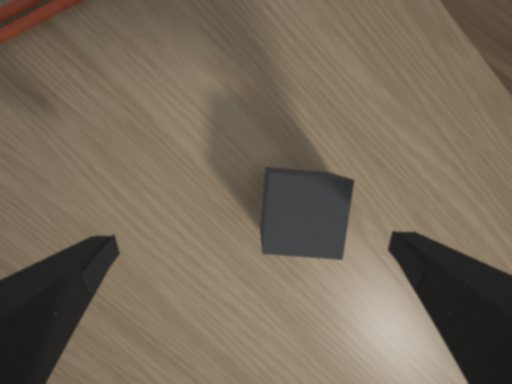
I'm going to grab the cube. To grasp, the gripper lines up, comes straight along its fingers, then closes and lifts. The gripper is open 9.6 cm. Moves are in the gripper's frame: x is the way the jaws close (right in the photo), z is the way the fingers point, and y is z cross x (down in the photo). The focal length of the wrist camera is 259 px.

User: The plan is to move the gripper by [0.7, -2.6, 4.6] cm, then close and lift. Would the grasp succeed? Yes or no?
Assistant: No

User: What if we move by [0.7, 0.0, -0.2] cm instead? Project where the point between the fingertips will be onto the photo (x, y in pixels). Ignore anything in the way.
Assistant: [275, 244]

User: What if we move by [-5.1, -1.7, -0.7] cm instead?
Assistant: [83, 211]
